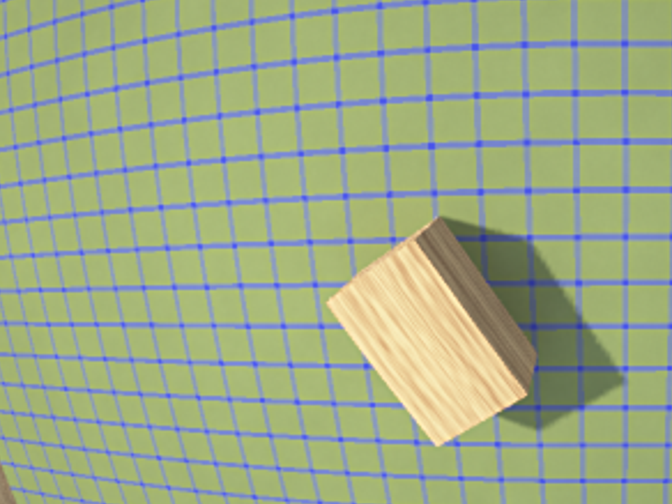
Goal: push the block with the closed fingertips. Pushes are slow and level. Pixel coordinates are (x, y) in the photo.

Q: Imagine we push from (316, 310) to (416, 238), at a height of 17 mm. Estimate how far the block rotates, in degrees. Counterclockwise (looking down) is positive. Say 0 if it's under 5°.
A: -46
